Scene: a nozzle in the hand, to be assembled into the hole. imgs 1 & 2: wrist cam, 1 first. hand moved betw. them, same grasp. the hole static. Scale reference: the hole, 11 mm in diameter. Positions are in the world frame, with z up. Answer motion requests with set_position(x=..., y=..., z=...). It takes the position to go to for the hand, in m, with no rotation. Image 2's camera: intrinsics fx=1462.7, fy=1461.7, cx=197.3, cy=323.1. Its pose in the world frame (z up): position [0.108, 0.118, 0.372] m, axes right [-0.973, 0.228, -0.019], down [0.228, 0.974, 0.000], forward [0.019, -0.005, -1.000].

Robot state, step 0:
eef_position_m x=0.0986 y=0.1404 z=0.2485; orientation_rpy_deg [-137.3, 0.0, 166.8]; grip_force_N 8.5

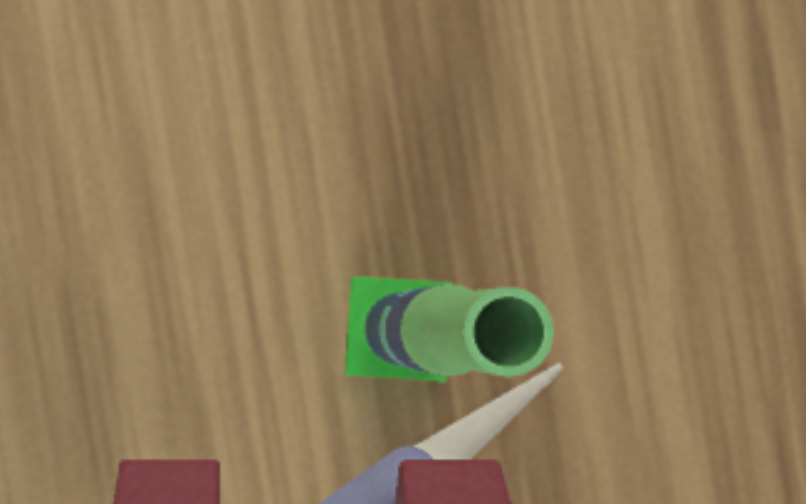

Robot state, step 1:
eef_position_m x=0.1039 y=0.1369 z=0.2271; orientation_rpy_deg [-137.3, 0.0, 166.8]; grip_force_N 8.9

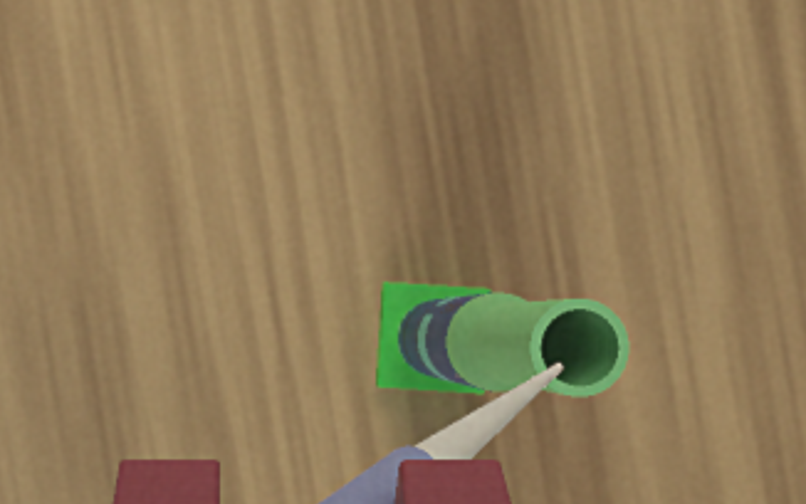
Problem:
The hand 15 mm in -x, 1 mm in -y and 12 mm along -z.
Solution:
set_position(x=0.0889, y=0.1359, z=0.2151)

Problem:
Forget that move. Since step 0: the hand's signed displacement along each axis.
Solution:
x=0.0053 y=-0.0035 z=-0.0214
